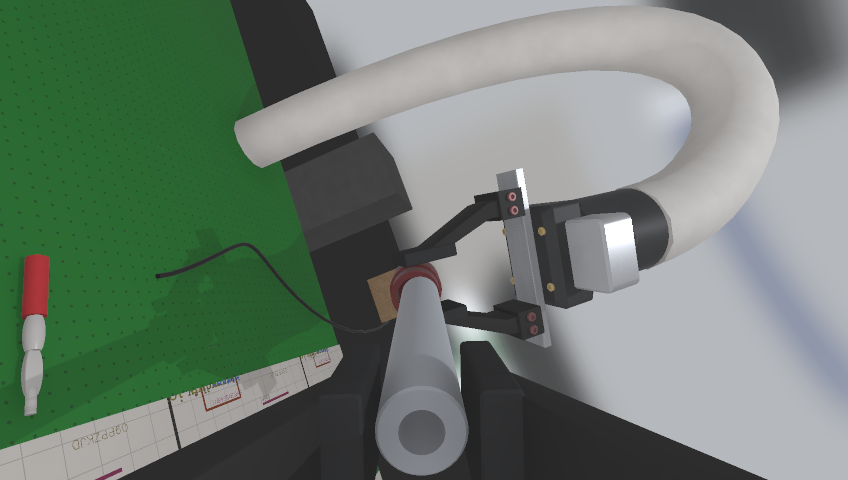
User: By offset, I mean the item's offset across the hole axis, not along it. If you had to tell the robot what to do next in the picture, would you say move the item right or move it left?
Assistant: I'd say move it left.
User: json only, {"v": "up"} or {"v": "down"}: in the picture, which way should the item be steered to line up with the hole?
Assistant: {"v": "down"}
